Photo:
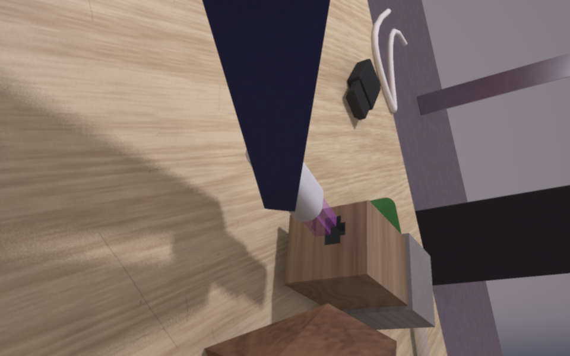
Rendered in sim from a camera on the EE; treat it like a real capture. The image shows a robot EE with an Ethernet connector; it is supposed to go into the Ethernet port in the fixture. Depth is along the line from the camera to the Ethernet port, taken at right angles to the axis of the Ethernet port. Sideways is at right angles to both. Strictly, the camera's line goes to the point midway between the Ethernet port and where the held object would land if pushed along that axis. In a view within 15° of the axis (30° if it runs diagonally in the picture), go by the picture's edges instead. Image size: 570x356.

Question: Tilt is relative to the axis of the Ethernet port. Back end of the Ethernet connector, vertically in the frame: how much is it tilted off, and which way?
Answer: 8.3°, up

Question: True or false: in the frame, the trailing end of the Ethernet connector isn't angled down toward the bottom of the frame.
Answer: True
